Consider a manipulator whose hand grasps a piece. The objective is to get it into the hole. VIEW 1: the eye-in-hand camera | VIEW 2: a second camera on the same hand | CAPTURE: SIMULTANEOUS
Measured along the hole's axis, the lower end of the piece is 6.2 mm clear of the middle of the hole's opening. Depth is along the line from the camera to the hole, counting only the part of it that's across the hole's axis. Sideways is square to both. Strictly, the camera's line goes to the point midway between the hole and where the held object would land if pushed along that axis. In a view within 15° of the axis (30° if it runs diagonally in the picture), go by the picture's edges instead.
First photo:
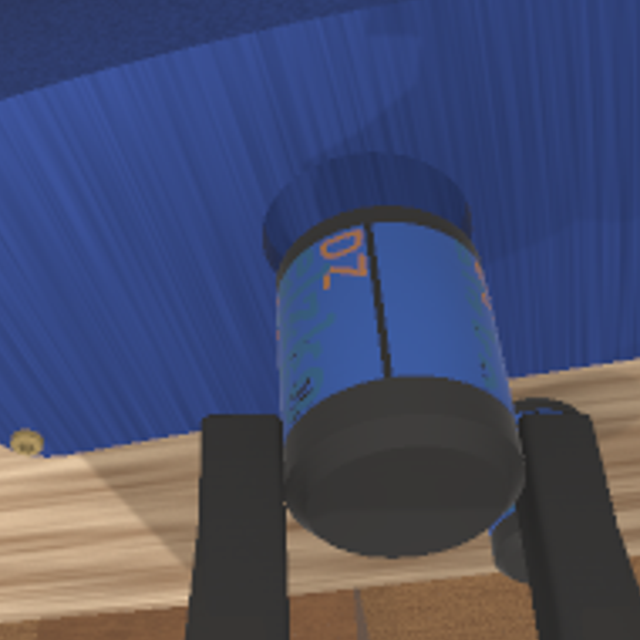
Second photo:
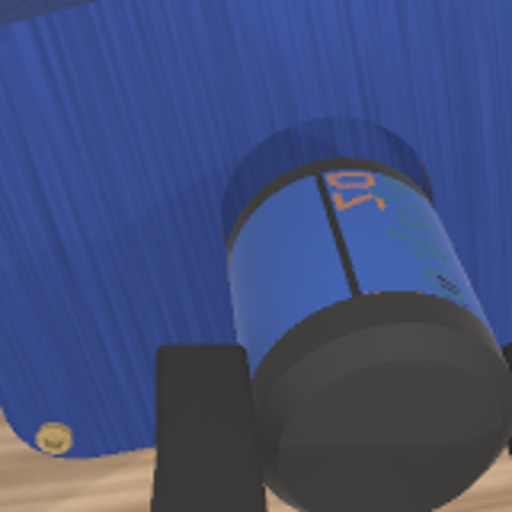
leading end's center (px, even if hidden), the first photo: (377, 272)
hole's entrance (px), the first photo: (367, 235)
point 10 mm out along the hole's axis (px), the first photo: (375, 294)
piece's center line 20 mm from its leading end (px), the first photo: (395, 407)
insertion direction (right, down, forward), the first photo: [-0.01, -0.84, 0.55]
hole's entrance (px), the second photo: (328, 215)
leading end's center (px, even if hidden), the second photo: (332, 244)
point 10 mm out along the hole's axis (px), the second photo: (343, 263)
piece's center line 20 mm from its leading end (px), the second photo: (366, 358)
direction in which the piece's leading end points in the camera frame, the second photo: [0.00, -0.57, 0.82]
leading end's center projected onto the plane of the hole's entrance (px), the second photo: (323, 215)
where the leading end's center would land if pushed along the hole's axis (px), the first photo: (372, 236)
